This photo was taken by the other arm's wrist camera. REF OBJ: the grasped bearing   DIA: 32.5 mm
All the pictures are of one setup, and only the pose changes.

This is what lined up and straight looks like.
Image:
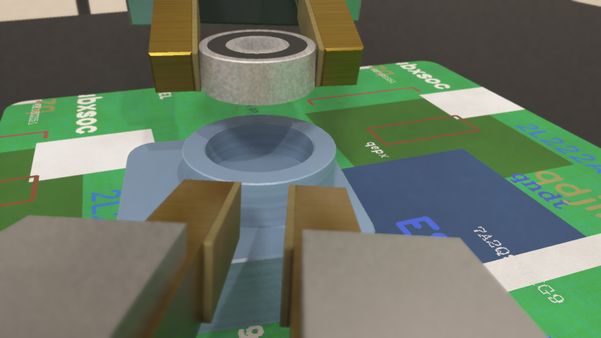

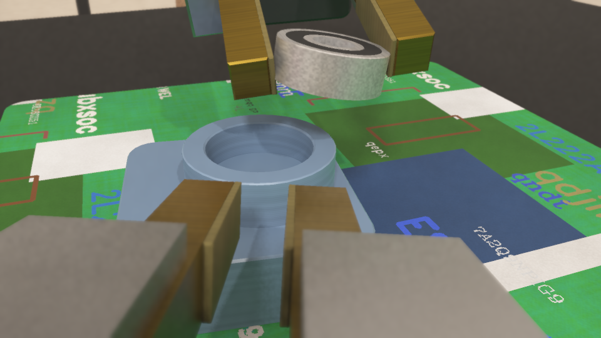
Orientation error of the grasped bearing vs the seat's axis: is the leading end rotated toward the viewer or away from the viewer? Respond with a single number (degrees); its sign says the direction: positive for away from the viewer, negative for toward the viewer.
-4

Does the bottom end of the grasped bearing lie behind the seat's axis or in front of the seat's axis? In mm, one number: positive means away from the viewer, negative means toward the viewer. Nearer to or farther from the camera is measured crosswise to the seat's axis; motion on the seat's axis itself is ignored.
2.5
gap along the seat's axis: 19.6 mm

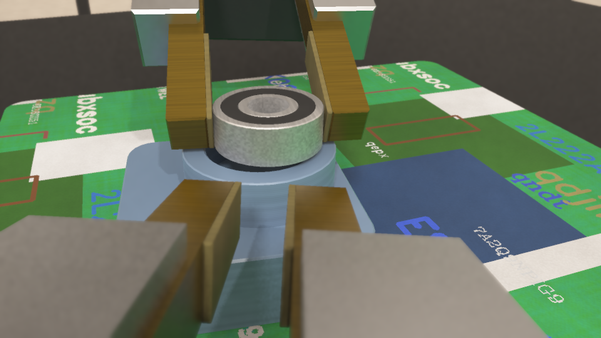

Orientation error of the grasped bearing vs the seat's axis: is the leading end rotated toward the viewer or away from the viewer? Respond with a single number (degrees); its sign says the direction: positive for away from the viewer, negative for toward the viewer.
0

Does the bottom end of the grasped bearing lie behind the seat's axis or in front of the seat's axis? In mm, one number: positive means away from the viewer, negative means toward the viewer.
-1.7
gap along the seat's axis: 2.1 mm

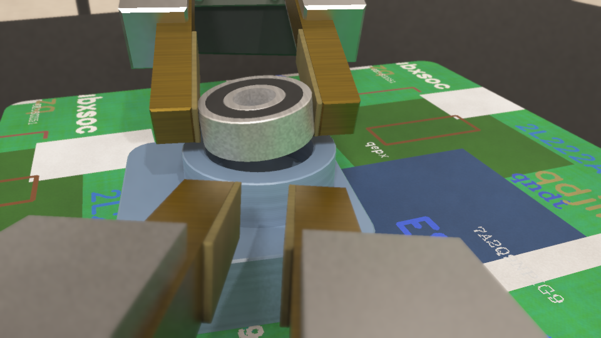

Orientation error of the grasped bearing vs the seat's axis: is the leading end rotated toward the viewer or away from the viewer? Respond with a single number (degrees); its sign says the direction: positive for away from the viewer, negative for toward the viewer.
2

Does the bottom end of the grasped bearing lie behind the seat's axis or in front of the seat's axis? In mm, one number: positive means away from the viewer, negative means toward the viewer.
-4.2
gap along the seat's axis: 5.9 mm

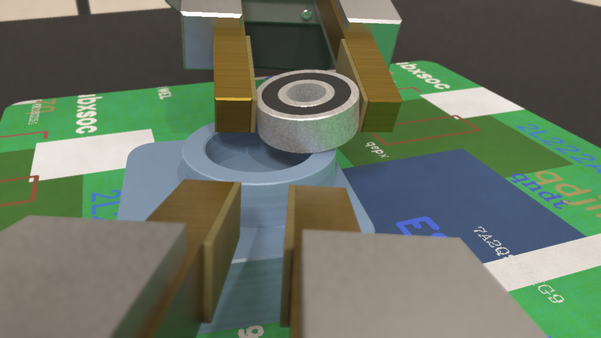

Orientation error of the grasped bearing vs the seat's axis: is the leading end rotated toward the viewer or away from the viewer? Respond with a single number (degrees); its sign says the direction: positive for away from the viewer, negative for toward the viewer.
7

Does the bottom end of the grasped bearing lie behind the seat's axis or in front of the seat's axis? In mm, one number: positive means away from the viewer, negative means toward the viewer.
9.6
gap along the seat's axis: 2.5 mm

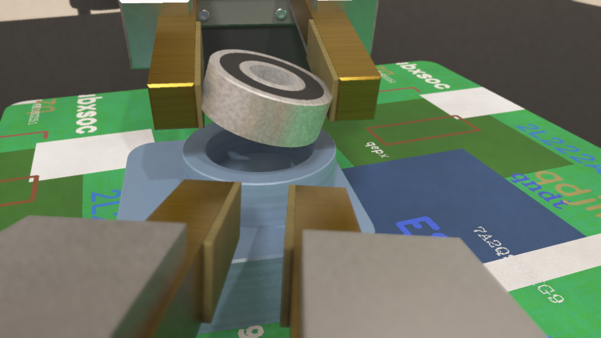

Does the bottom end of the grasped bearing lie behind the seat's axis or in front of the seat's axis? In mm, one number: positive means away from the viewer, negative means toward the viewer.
-15.4
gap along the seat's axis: 16.3 mm

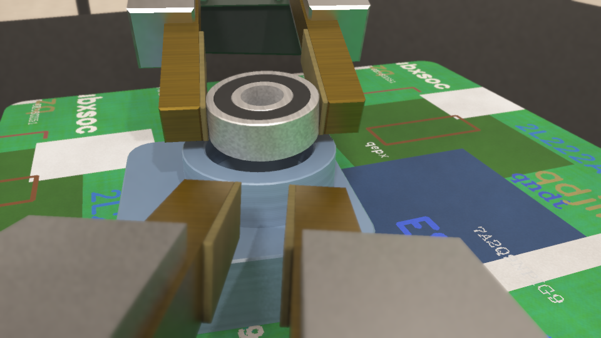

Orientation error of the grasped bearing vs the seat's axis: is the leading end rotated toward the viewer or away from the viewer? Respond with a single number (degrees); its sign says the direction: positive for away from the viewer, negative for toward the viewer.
7

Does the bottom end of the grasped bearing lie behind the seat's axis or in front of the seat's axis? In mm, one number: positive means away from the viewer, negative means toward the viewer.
-1.7
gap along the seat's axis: 5.7 mm

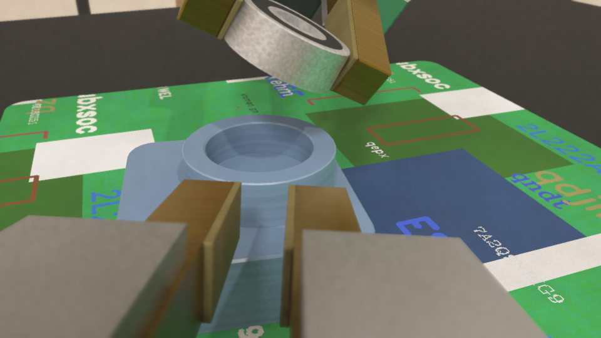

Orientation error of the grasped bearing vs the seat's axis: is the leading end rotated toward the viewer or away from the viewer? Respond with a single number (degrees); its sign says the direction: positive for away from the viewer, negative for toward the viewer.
-1

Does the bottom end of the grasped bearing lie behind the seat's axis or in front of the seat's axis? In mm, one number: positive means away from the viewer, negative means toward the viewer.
-3.4
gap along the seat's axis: 27.3 mm
